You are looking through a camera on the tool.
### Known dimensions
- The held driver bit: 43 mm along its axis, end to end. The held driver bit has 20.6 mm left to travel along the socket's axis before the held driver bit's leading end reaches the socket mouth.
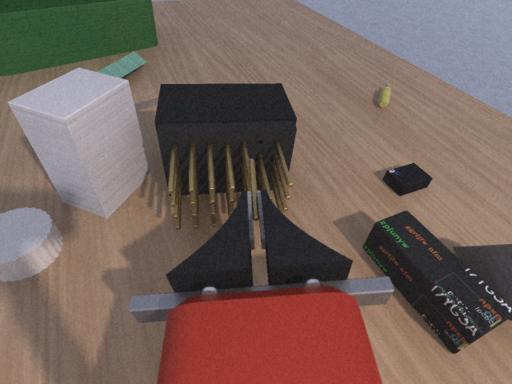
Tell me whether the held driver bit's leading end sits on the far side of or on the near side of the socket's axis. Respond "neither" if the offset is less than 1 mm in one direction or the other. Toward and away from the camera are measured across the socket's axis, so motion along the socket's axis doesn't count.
near side
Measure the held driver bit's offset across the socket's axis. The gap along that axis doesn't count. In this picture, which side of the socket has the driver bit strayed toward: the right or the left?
It has strayed toward the left.
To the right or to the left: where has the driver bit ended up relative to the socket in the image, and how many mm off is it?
To the left, 7.1 mm
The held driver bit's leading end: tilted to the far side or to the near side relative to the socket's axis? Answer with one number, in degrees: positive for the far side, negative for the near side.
1
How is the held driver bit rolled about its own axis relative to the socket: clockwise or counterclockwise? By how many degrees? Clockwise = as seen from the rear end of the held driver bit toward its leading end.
Can't tell exactly from this view: somewhere between 37 deg clockwise and 18 deg counterclockwise. I'd look again from closer, or from another side.
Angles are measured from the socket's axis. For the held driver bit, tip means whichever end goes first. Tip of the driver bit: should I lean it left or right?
Left.
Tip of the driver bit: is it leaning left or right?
Right.
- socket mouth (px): (260, 143)
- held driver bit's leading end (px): (251, 160)
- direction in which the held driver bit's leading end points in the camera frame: [-0.06, -0.70, 0.71]
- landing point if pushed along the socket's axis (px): (247, 138)
